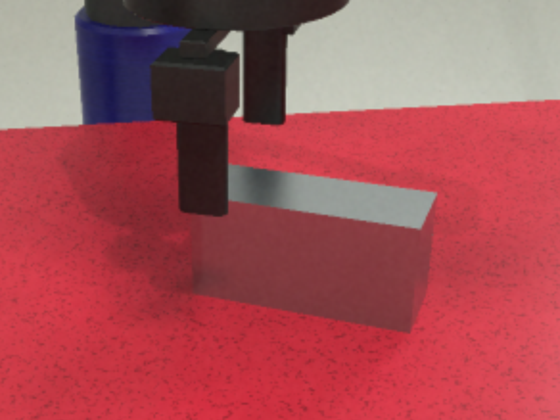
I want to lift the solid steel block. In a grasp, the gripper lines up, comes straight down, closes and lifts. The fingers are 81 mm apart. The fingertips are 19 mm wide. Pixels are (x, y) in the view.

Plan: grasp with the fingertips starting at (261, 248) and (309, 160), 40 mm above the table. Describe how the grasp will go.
It's held firmly, and lifts cleanly.
